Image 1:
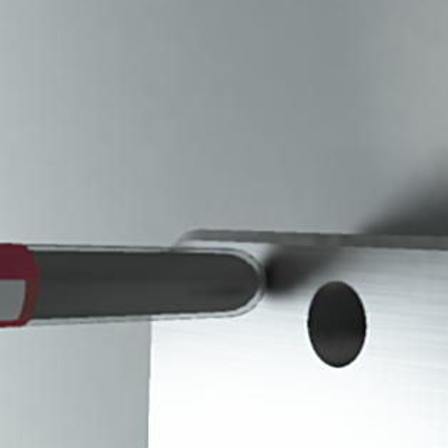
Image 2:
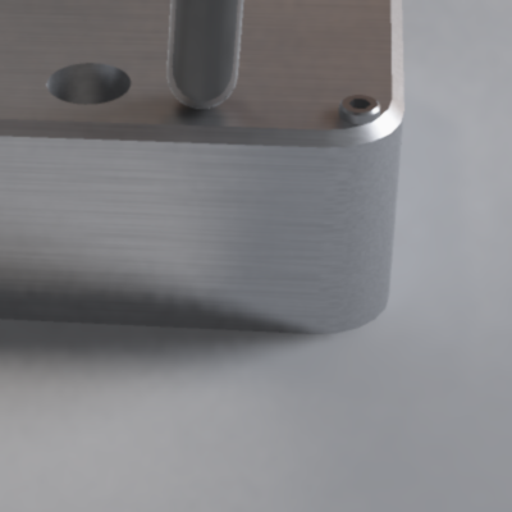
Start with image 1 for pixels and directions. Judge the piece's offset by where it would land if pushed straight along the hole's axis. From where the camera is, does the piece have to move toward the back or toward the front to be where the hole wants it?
front
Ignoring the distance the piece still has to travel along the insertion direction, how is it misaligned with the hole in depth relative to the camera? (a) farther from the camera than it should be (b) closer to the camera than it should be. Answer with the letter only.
a
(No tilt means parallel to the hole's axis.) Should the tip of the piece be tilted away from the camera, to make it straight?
Yes
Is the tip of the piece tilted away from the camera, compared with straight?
No
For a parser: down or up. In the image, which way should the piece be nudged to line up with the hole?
down
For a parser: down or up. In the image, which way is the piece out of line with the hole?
up
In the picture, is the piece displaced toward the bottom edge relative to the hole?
No
